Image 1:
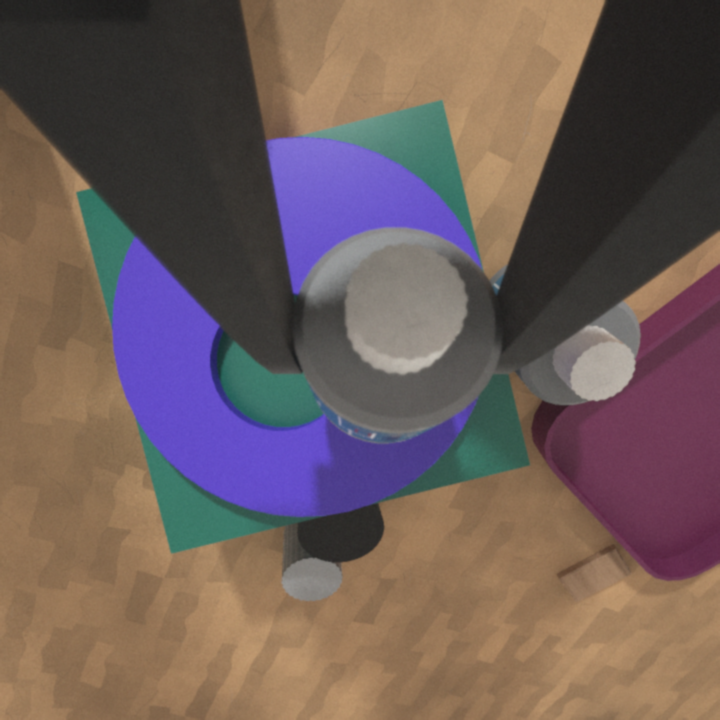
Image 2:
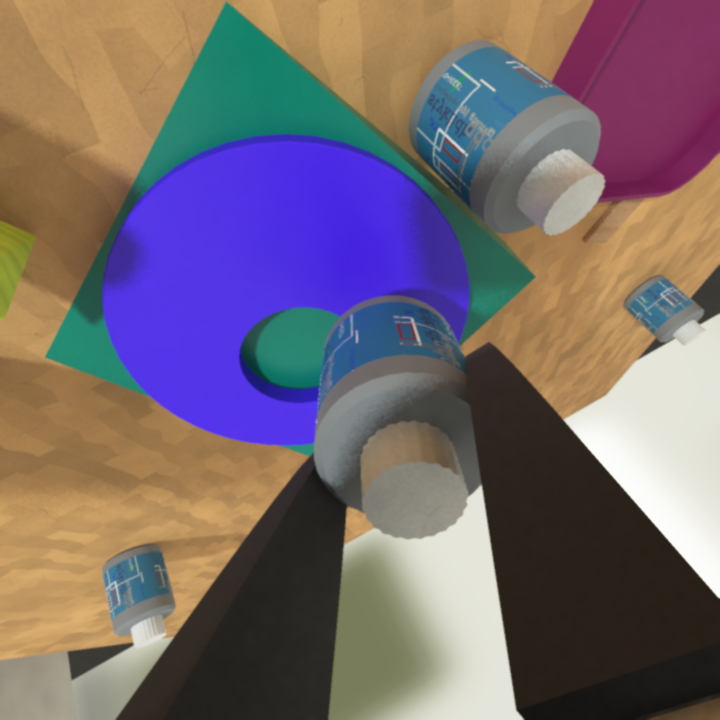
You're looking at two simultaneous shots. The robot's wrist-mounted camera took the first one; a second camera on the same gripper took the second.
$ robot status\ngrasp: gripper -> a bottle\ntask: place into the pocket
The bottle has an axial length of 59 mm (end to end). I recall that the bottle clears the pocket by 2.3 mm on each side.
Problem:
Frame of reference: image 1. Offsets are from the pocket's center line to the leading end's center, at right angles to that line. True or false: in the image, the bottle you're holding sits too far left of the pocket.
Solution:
False

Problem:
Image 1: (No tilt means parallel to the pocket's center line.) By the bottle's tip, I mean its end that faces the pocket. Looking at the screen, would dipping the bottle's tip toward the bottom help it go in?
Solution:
No

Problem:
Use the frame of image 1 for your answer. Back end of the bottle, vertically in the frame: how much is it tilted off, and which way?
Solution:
14°, up

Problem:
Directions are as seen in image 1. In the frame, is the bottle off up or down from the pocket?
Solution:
down

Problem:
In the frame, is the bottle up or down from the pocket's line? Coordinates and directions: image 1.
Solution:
It's down from the line in the frame.

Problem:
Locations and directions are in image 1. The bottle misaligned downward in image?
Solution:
Yes
